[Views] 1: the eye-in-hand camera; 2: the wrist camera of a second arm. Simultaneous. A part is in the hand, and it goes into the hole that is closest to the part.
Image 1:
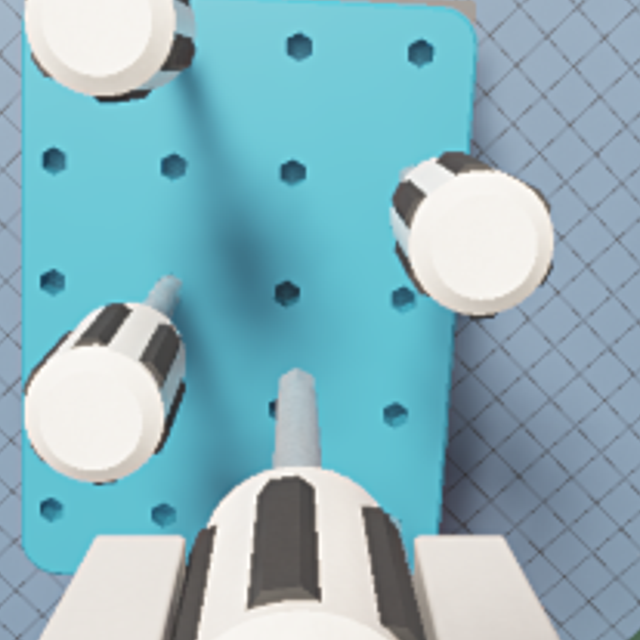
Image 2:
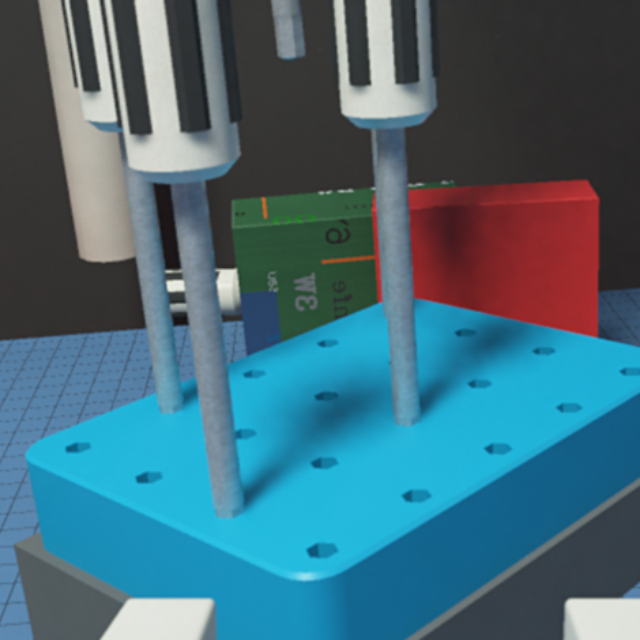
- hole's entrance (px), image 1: [286, 294]

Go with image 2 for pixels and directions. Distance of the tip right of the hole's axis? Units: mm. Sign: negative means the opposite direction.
-1

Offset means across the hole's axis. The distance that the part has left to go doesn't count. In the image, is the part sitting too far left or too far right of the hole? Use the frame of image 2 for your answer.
Left
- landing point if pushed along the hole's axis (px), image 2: [321, 393]
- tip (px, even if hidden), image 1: [297, 385]
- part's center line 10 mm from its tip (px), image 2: [287, 14]
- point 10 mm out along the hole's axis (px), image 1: [286, 301]
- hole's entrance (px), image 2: [326, 396]
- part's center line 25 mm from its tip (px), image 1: [297, 420]
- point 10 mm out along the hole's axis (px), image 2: [323, 361]
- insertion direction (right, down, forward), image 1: [0.00, -0.22, 0.98]
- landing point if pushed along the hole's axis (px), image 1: [297, 298]
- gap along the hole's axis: 89 mm

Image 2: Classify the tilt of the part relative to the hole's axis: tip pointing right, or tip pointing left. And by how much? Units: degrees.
1° right

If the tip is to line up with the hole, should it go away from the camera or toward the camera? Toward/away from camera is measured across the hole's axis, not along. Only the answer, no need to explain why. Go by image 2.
toward

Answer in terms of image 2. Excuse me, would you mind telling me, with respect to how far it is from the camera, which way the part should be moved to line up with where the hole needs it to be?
Nearer the camera
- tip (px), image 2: [291, 57]
